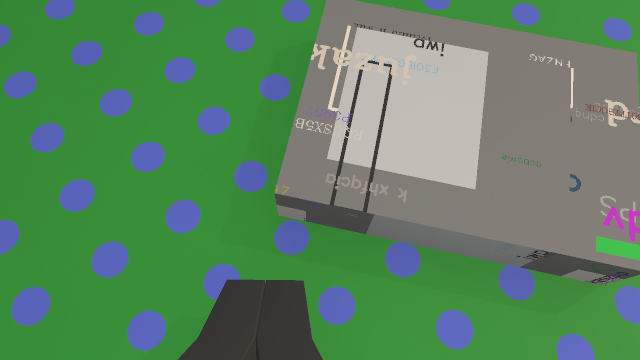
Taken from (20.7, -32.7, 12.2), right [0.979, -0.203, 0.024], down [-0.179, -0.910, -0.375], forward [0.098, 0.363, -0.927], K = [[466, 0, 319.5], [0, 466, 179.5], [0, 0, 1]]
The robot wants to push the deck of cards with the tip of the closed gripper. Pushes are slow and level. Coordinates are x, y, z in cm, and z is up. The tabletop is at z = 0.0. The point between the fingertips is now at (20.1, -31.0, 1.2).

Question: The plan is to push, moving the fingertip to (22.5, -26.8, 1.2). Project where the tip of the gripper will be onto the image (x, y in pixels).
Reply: (330, 124)

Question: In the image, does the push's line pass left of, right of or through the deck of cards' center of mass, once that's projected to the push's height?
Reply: Left of it

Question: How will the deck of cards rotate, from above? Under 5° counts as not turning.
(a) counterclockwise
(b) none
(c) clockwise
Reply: c
